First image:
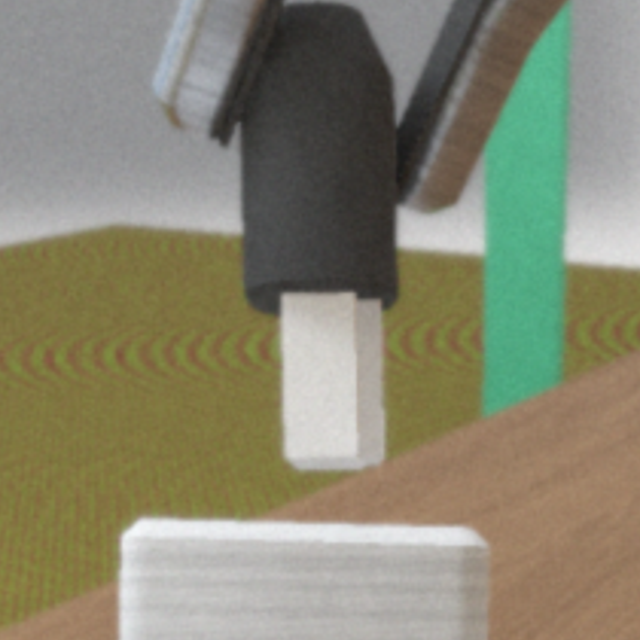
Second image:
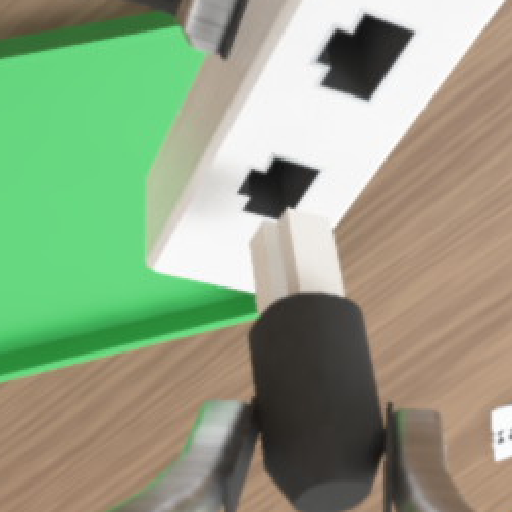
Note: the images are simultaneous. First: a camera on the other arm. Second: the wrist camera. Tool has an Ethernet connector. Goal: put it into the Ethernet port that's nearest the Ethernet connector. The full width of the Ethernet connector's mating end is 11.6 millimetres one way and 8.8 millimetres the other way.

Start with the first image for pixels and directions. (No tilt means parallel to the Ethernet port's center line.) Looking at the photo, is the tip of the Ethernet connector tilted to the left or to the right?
To the right.

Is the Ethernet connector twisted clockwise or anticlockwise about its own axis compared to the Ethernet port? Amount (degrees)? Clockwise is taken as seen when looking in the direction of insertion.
0 deg
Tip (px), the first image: [325, 464]
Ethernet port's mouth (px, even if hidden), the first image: [333, 551]
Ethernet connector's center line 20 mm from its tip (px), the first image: [320, 249]
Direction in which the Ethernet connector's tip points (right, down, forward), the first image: [0.02, 1.00, 0.05]
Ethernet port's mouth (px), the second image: [280, 190]
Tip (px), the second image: [290, 237]
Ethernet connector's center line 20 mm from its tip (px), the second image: [309, 355]
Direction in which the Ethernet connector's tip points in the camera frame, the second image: [-0.15, -0.86, 0.48]
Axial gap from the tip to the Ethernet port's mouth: 8 mm
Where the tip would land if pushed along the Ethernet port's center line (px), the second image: [286, 193]
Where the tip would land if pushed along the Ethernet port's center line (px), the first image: [323, 551]

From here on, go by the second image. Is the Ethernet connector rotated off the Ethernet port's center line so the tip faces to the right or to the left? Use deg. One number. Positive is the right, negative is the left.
-3

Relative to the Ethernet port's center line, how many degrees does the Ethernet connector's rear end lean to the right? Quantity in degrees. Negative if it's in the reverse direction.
3

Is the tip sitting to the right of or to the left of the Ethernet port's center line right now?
Right
